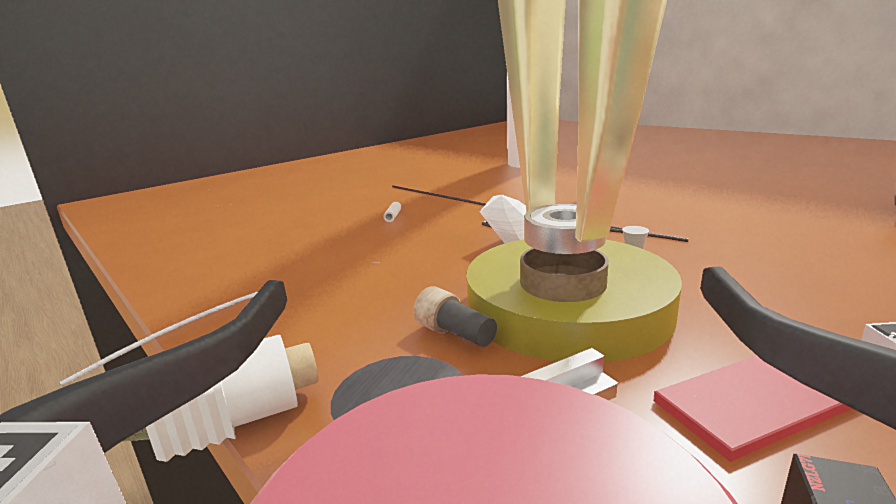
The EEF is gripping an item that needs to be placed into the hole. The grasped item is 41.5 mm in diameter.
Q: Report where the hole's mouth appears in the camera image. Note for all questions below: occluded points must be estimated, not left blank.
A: [563, 258]
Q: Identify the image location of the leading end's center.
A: [564, 239]
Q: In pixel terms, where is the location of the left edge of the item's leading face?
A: [524, 238]
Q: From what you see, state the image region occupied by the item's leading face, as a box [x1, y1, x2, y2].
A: [524, 226, 605, 253]
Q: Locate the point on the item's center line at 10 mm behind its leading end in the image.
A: [564, 220]
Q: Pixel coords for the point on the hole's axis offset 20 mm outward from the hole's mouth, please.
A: [564, 222]
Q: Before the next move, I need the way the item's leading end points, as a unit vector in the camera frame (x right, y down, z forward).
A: [0.06, 0.93, 0.37]
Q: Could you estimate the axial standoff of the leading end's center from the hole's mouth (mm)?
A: 11.1 mm
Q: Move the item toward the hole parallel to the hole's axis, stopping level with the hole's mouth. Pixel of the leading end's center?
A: [563, 258]
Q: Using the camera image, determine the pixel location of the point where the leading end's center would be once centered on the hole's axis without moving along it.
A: [564, 239]
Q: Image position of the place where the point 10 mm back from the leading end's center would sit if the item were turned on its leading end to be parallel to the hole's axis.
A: [564, 220]
